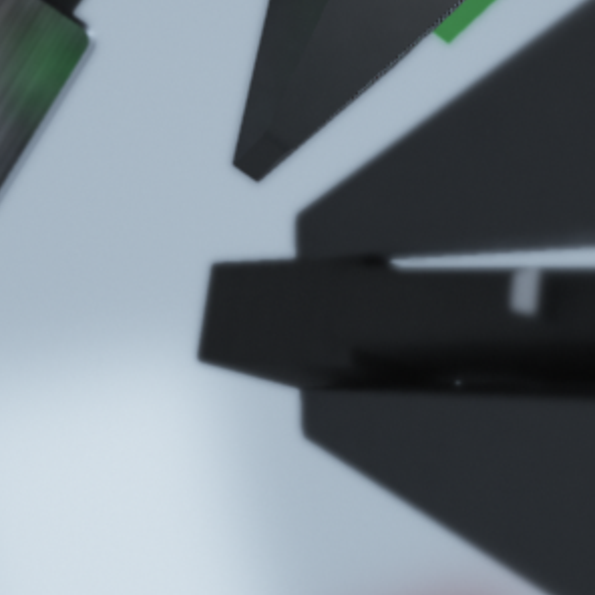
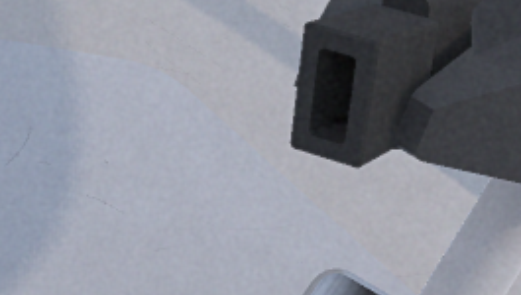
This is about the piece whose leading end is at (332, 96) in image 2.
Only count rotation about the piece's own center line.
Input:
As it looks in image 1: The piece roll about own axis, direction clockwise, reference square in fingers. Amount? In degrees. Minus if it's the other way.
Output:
14
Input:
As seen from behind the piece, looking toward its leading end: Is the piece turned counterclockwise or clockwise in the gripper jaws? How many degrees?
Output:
14° clockwise
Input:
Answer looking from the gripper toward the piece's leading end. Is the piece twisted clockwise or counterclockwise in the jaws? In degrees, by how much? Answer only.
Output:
14° clockwise
